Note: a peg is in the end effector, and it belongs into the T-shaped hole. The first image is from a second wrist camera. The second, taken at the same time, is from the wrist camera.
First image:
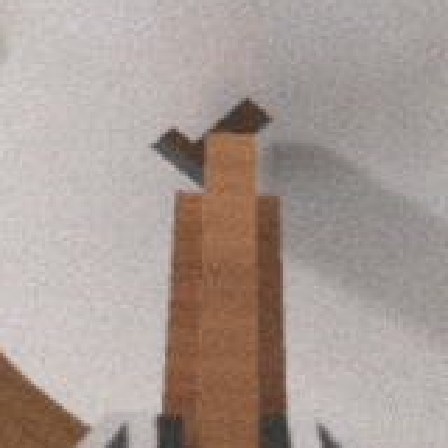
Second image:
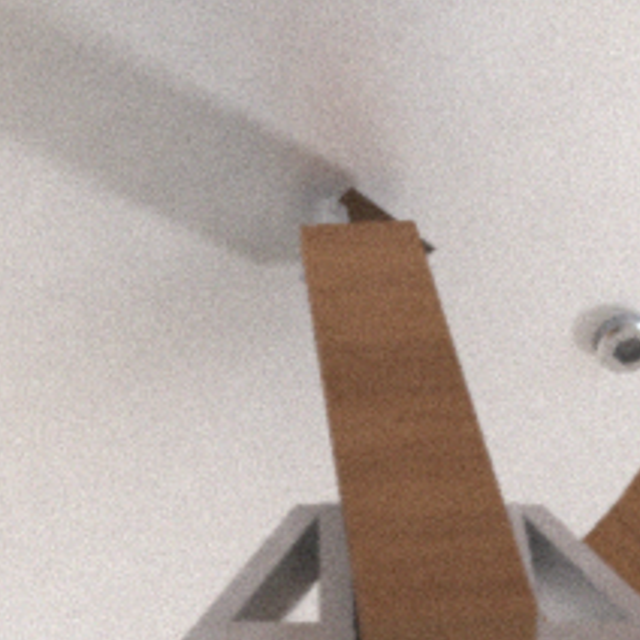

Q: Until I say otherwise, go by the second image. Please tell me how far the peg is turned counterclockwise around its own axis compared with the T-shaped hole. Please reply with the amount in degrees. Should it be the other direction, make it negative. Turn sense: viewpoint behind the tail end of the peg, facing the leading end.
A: +42

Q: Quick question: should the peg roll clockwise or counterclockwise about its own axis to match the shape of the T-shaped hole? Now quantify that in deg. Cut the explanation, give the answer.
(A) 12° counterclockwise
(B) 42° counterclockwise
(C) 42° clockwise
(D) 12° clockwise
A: C

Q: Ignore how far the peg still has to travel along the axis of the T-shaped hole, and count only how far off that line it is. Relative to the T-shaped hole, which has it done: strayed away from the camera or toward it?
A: toward

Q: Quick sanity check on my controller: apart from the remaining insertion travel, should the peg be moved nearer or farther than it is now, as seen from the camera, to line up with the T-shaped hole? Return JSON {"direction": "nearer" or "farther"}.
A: {"direction": "farther"}

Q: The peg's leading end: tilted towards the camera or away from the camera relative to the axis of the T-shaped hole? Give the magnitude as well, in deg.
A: away, 6°

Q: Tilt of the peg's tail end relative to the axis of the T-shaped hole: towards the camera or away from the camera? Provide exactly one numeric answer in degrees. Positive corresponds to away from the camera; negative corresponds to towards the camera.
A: -6

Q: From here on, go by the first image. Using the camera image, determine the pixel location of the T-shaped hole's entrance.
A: [226, 145]

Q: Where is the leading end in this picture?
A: [228, 175]

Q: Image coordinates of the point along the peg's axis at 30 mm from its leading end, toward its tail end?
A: [225, 428]

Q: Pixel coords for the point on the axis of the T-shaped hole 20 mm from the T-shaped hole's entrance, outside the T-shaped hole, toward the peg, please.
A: [226, 276]

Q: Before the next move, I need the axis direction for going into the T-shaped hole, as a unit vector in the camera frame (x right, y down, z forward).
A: [0.07, -0.54, 0.84]

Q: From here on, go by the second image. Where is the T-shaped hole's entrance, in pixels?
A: [354, 255]

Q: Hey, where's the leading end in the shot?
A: [357, 272]

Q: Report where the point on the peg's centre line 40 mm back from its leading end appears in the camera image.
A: [425, 577]

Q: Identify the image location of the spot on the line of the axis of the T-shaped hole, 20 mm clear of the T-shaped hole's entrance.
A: [380, 398]

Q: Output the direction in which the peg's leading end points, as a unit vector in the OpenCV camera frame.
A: [-0.07, -0.44, 0.89]

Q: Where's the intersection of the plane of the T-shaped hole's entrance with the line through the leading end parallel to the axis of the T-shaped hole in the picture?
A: [352, 248]

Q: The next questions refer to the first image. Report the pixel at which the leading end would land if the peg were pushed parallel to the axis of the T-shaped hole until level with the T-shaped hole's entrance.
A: [228, 152]

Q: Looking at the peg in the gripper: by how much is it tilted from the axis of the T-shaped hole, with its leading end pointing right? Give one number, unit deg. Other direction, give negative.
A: +1

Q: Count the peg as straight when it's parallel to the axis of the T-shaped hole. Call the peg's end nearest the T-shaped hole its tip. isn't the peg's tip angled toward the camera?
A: yes

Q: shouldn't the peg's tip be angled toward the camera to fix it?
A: no
